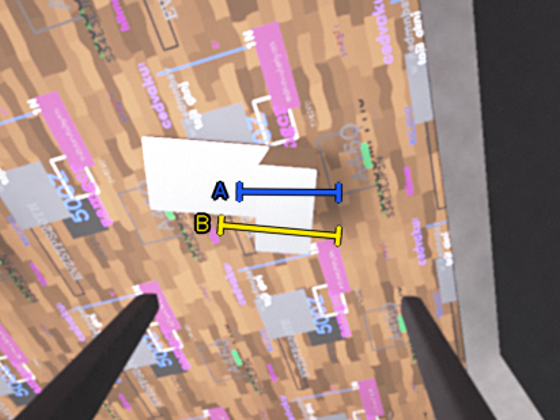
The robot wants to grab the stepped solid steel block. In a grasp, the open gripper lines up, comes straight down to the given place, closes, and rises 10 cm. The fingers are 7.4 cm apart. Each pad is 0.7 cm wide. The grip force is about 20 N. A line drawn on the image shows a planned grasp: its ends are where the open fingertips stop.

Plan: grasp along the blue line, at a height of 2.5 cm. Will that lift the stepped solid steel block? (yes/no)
yes
